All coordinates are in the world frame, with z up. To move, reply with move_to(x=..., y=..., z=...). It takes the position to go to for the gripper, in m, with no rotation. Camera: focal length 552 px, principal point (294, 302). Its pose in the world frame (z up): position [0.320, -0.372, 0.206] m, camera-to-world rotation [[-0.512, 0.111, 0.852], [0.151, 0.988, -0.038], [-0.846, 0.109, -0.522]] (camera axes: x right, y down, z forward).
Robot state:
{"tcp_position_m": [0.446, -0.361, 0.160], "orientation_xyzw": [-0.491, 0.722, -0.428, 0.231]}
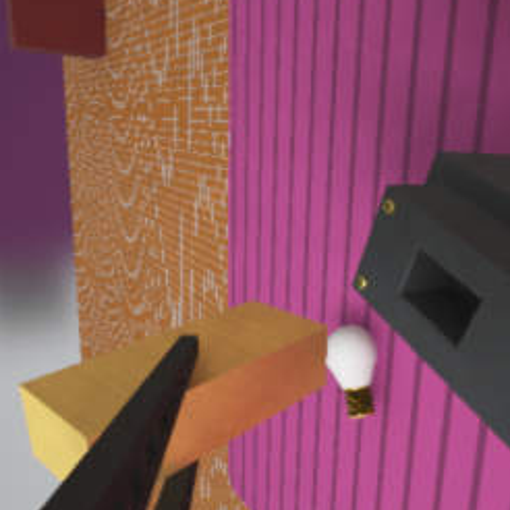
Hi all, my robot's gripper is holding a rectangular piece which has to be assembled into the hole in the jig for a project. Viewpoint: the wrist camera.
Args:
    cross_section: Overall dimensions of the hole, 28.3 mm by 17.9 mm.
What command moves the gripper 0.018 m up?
move_to(x=0.446, y=-0.361, z=0.178)
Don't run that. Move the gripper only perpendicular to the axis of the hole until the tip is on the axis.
move_to(x=0.437, y=-0.367, z=0.160)
